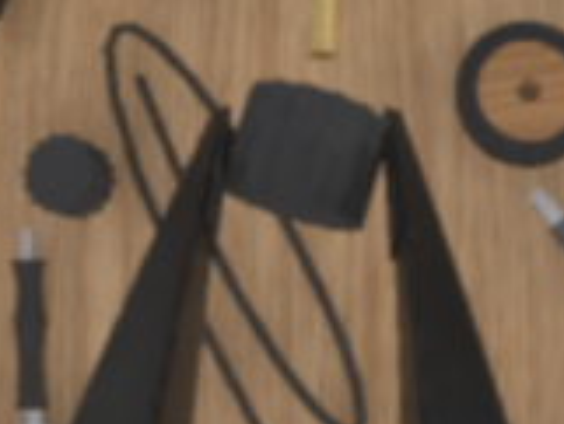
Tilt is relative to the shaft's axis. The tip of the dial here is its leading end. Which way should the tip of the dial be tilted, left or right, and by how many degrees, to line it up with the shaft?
Left, 16 degrees

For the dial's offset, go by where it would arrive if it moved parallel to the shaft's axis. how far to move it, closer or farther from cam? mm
closer, 3.6 mm

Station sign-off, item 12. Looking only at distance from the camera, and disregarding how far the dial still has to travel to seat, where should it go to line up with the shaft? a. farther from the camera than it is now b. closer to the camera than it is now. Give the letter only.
b

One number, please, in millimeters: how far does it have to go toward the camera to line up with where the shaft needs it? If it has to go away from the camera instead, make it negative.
+3.6 mm
